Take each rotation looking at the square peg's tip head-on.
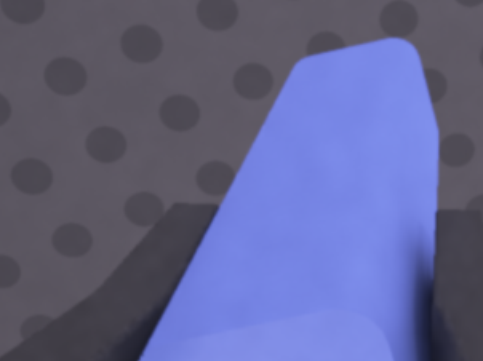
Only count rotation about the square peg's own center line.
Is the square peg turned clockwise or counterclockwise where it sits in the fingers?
Clockwise
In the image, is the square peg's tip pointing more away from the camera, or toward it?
Away
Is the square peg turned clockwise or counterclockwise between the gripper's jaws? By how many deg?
15° clockwise
